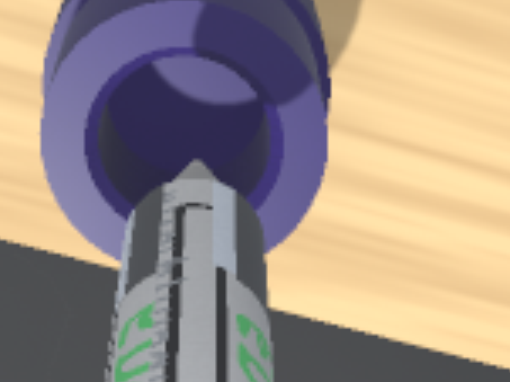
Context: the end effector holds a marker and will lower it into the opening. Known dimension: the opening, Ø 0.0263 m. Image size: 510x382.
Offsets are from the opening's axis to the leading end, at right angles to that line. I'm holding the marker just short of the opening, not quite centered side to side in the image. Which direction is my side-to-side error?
Rightward.
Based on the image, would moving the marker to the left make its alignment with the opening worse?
No
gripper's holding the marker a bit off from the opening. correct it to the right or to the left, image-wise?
to the left
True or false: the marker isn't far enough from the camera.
False
